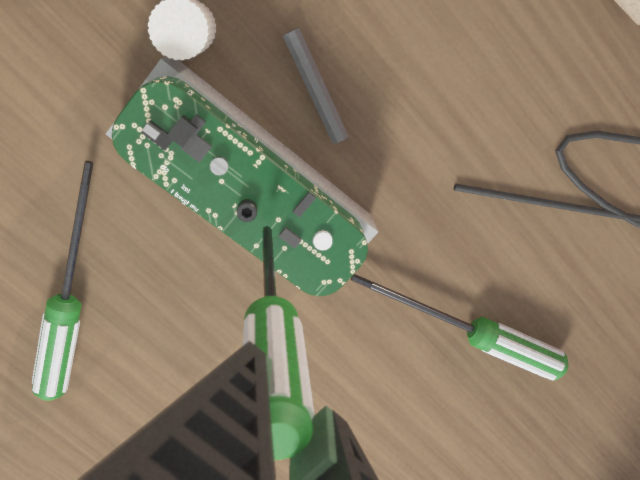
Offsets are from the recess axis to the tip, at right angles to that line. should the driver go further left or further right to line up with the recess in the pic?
further left
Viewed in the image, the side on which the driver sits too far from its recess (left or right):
Right
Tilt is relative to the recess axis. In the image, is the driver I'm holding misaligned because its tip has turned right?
No
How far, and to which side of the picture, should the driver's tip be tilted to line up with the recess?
2° to the right
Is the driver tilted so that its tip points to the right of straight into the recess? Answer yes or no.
no
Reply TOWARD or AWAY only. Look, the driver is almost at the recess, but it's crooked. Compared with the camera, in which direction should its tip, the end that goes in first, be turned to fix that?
AWAY
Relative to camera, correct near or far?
Near
